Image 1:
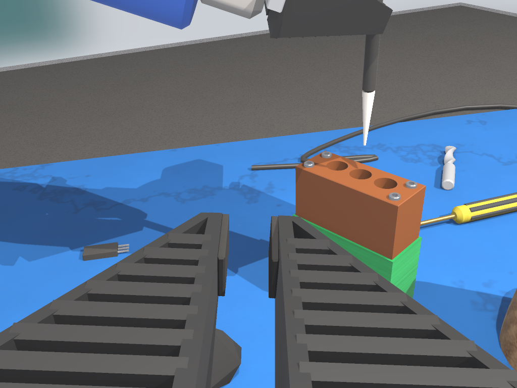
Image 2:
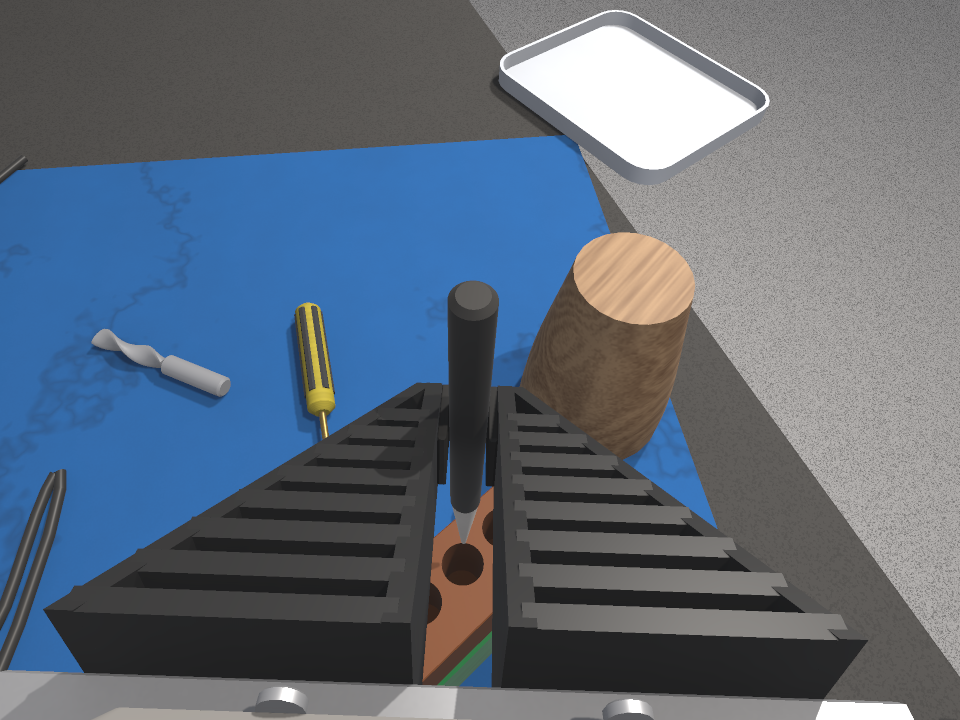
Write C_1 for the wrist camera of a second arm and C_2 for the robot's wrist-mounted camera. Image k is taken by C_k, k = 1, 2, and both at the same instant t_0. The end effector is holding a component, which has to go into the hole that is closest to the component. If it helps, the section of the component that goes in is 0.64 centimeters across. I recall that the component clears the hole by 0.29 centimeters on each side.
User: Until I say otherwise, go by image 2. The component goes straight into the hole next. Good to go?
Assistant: Yes. It's lined up and straight, so push it straight in.
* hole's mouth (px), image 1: (360, 174)
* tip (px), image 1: (364, 145)
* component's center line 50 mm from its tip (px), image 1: (371, 50)
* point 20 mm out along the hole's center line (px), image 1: (362, 140)
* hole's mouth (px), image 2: (462, 563)
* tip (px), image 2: (463, 541)
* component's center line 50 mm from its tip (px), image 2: (466, 463)
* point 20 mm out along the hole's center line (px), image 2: (463, 542)
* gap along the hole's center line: 18 mm
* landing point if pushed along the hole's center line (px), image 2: (462, 560)
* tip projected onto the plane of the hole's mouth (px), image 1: (362, 174)

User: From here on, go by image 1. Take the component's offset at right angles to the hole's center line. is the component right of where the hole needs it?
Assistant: yes

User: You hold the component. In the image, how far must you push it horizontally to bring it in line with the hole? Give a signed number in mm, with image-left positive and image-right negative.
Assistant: +1 mm

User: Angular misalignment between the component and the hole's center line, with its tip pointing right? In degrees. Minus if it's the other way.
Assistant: 0
